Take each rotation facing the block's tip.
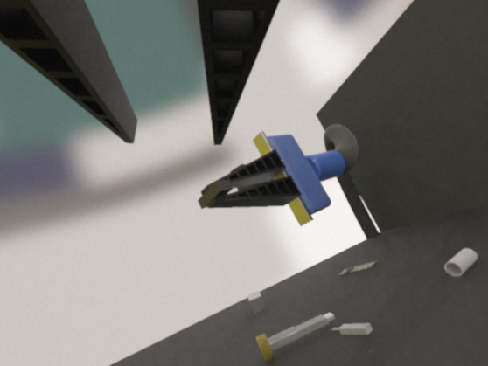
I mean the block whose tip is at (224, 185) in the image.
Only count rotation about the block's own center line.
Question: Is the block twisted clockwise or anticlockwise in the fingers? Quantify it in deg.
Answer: clockwise, 1 deg

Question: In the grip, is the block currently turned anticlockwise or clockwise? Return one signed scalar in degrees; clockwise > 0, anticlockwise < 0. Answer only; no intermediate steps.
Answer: +1
